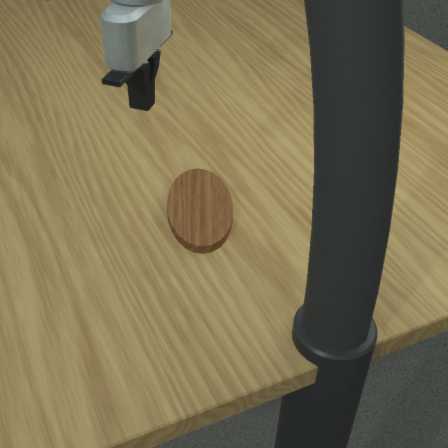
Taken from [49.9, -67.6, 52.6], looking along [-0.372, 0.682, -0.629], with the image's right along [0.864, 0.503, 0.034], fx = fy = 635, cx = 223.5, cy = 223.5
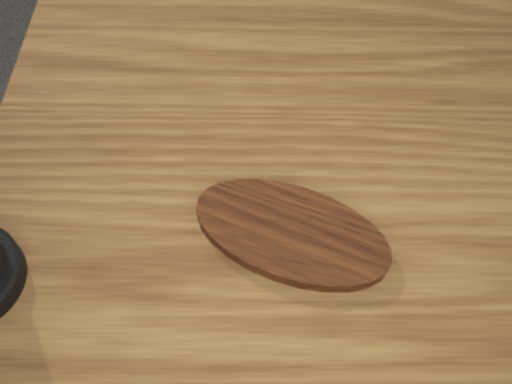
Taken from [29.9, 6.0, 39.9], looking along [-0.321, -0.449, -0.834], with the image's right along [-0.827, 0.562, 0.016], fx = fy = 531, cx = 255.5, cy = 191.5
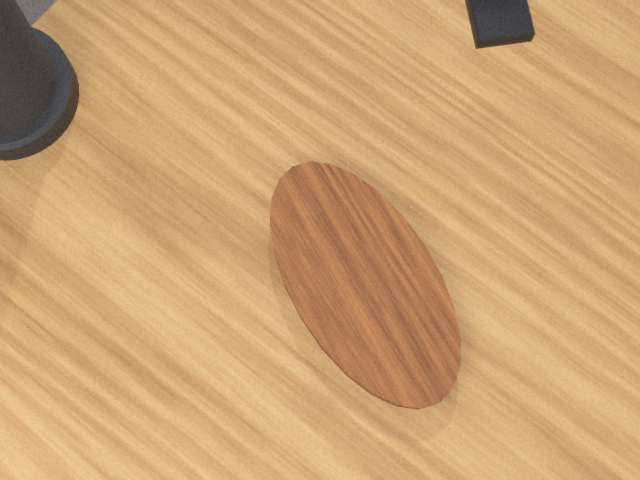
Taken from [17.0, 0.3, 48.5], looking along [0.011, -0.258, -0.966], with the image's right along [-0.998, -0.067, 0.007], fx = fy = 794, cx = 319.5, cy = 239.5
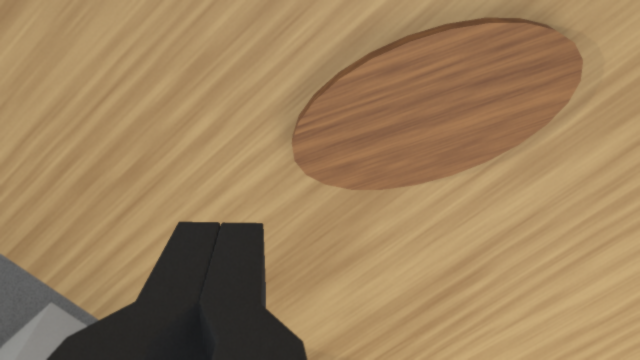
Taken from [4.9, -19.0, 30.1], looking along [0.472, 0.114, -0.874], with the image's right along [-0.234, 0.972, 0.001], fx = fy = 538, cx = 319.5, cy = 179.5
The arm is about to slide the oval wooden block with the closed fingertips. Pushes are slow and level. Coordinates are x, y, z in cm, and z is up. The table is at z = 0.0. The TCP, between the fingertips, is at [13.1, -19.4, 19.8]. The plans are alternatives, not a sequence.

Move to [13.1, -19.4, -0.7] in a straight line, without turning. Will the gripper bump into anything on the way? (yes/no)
yes

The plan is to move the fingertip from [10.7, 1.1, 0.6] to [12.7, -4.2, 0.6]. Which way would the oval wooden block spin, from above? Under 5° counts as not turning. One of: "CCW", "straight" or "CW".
straight

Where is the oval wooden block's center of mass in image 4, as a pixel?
[429, 109]

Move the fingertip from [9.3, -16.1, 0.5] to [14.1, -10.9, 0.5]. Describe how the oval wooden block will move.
It slides along with almost no turn.

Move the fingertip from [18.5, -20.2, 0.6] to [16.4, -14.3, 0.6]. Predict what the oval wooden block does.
It slides along with almost no turn.

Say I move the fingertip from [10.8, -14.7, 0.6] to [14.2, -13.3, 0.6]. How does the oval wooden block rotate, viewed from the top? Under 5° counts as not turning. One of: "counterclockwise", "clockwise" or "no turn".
counterclockwise

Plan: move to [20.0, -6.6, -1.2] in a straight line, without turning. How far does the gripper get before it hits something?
About 22.7 cm

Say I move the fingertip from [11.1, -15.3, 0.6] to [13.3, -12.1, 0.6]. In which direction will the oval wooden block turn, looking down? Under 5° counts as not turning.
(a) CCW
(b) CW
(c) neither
c
